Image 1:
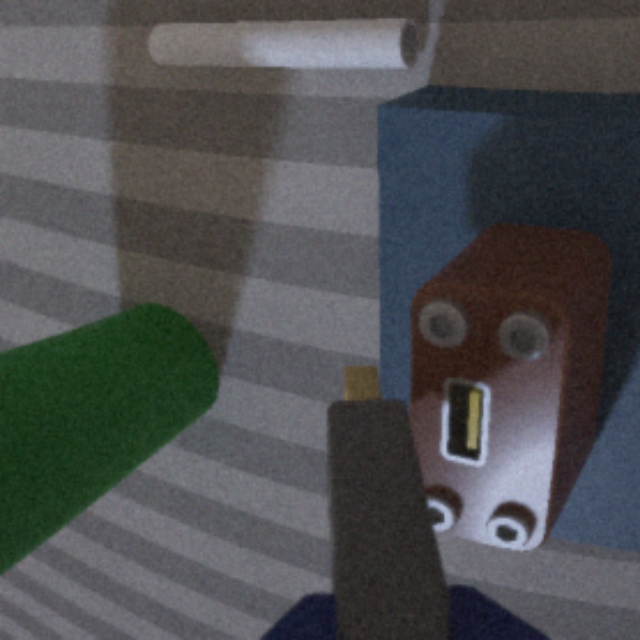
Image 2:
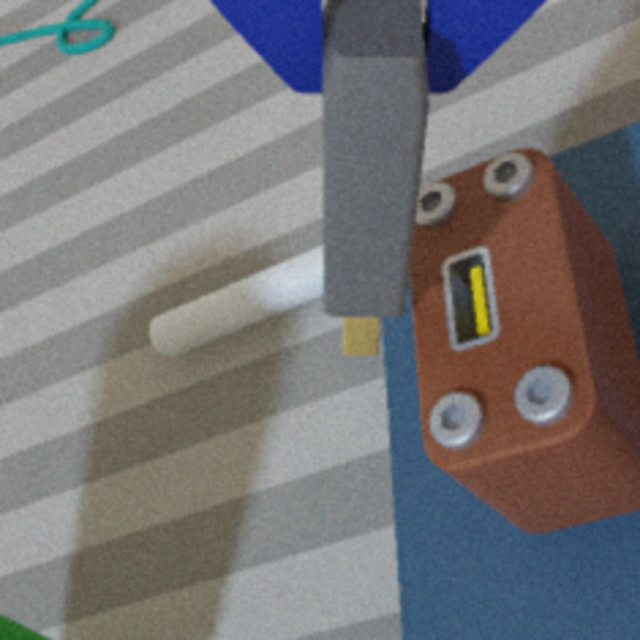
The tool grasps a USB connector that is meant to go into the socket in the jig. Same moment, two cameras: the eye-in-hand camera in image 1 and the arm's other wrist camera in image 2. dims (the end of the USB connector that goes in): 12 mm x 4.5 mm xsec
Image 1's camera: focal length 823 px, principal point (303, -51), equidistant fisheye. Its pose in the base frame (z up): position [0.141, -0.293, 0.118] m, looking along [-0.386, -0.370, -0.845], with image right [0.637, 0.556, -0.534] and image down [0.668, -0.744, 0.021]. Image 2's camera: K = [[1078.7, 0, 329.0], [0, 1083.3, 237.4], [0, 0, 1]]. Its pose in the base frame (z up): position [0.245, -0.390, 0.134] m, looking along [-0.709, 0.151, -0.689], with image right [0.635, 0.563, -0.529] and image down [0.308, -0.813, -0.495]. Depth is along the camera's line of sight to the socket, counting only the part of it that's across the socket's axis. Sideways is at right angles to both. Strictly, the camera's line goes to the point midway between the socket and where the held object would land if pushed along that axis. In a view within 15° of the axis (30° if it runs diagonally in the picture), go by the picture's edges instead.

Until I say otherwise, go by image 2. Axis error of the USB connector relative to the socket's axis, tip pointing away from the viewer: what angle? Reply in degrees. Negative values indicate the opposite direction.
+20
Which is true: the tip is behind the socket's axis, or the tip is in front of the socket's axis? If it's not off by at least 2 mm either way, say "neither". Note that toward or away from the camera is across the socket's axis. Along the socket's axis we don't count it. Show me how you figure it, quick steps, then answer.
Image 2: tip at (359, 317), socket at (470, 297)
Image 1: tip at (360, 400), socket at (465, 422)
Let g be the gap along the axis, d the offset away from image 2's camera, and s the offset downward in image 2
s ≈ 11.9 mm
In image 2 it looks 8.2 mm out along the axis: 0.63 g + 0.78 d - 0.05 s = 8.2
In image 1 it looks 6.2 mm out along the axis: 0.62 g - 0.36 d + 0.69 s = 6.2
Solving: g = 2.2 mm, d = 9.5 mm
So: Behind
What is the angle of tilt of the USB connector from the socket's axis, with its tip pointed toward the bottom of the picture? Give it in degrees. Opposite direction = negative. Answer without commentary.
+26
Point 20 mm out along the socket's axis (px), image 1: (400, 502)
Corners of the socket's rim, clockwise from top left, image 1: (449, 381), (484, 388), (480, 461), (446, 454)
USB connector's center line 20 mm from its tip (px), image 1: (370, 481)
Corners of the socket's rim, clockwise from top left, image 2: (448, 264), (482, 251), (493, 333), (457, 345)
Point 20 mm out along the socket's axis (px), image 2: (394, 218)
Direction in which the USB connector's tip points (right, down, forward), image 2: [-0.01, 0.59, 0.81]
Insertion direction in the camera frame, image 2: [0.53, 0.49, 0.69]
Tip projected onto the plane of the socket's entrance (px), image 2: (368, 325)
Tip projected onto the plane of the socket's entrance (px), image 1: (367, 393)
